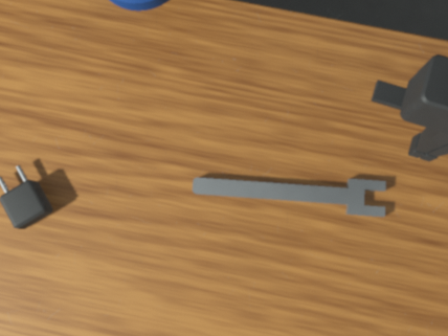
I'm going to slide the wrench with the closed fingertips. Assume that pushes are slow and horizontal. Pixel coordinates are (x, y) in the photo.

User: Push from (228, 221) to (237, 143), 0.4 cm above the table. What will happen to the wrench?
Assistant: It slides, and turns clockwise by about 30° (seen from above).
